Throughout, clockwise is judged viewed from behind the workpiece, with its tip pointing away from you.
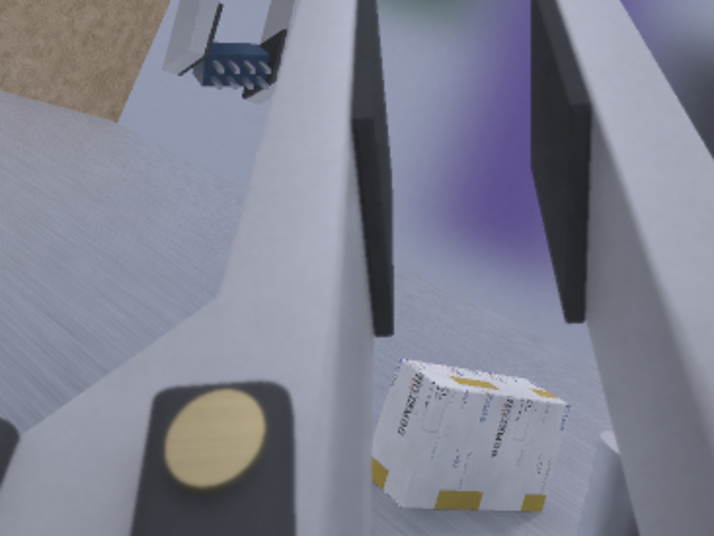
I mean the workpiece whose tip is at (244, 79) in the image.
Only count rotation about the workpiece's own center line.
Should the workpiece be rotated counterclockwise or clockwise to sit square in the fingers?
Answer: Counterclockwise
